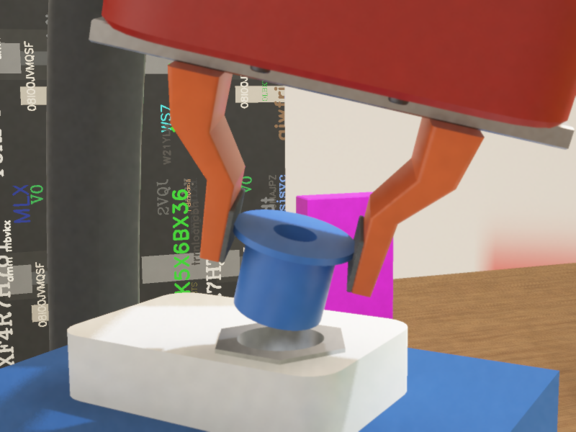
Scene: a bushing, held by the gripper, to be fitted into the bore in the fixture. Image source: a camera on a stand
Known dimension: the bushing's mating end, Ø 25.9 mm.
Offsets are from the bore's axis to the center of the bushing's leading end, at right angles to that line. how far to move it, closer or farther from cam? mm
farther, 9.0 mm
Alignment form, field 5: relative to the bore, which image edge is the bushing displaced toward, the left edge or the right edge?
Left edge
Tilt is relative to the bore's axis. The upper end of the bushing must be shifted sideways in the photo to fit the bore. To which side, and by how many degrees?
Left, 12°
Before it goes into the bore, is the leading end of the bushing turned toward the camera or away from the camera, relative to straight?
away
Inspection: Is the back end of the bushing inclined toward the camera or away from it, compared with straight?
The back end is inclined 11° toward the camera.
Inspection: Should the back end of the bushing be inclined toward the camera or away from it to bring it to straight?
The back end should be inclined 11° away from the camera.
